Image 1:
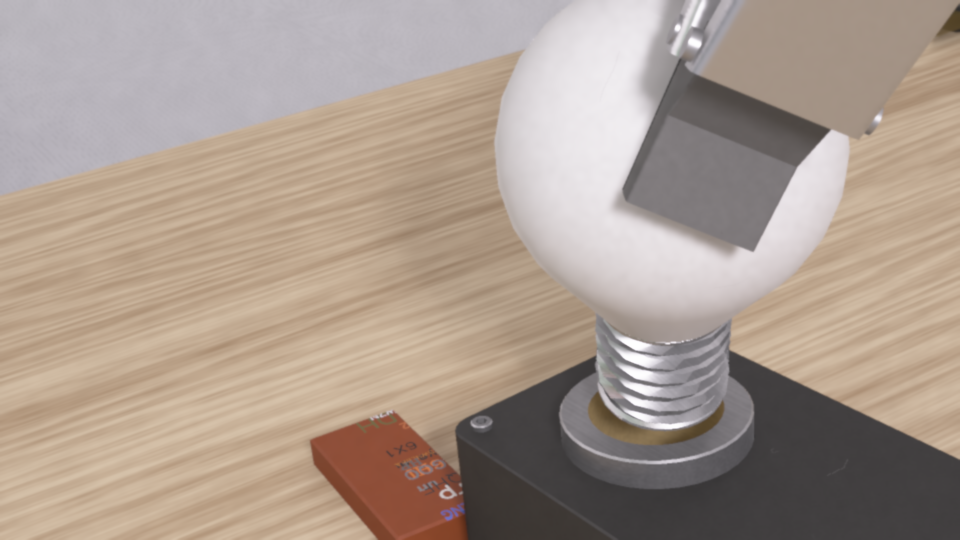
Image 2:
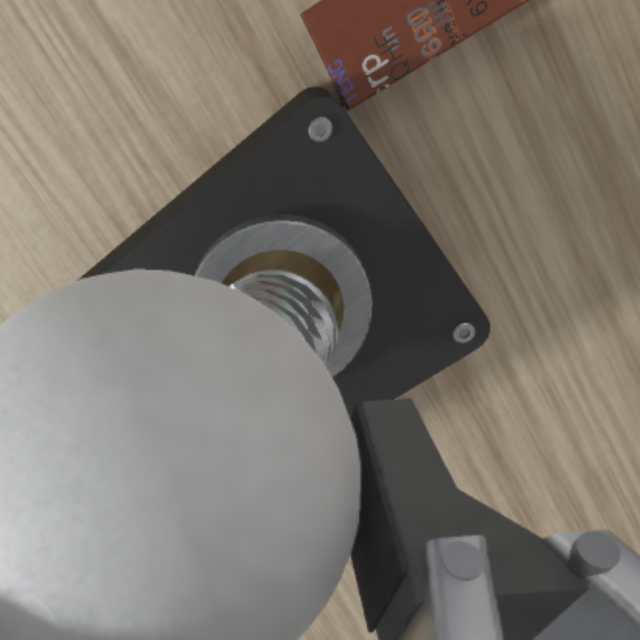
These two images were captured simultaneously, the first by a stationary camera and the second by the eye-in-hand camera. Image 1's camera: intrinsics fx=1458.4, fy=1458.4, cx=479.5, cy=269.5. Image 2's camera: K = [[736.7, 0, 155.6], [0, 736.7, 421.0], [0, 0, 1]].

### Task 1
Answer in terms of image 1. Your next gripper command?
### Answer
Tilt the gripped light bulb's back end 3° to the left and 18° away from the viewer, pivoting on its leading end. Shift the gripped light bulb 1.3 mm to the left. Then guide it straight in.
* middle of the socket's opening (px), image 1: [655, 407]
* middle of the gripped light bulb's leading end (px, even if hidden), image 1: [661, 383]
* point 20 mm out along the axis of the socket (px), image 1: [651, 318]
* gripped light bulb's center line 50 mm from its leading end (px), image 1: [667, 192]
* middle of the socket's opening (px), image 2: [277, 313]
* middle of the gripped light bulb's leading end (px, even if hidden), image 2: [278, 328]
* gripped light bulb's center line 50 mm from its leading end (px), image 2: [175, 447]
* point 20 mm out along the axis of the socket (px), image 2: [278, 349]
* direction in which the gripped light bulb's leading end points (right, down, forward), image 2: [0.44, -0.46, 0.77]
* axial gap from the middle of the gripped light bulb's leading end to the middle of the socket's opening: 5.2 mm
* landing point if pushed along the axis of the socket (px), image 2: [278, 319]
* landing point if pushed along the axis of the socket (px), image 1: [662, 406]

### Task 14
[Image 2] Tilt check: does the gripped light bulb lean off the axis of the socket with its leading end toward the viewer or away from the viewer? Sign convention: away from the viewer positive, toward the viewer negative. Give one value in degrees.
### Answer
-1

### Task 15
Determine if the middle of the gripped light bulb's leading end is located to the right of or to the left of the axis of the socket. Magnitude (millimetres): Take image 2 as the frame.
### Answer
right, 0.1 mm

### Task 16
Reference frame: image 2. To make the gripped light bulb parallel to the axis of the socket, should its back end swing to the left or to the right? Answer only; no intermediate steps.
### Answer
right

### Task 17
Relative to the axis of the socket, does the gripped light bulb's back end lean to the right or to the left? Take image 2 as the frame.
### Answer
left
